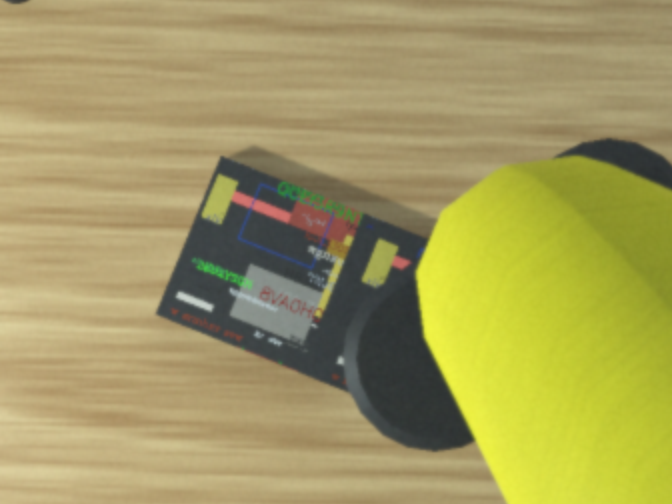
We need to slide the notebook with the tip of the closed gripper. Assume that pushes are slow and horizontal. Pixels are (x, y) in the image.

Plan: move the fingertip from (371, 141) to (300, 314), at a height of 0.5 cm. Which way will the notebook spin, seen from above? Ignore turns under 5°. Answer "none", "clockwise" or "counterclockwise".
none
